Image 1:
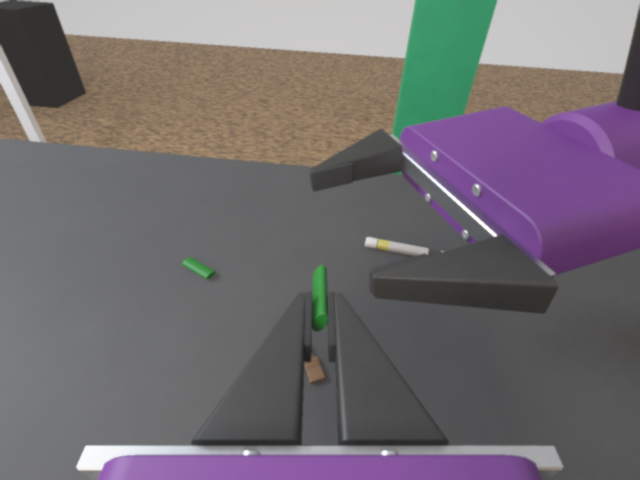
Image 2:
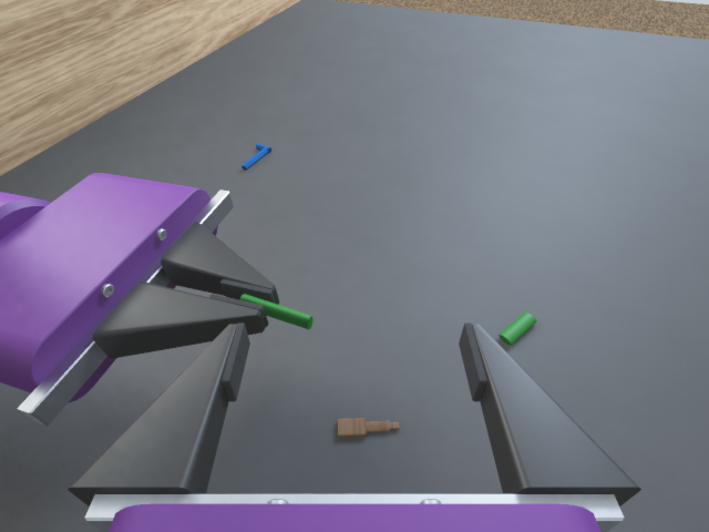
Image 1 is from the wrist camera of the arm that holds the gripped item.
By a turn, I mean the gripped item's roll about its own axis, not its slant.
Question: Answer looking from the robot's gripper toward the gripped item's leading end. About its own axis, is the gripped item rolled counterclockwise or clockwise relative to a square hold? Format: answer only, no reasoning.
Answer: clockwise
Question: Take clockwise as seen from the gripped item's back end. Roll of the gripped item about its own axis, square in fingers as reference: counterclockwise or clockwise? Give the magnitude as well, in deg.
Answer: 19° clockwise
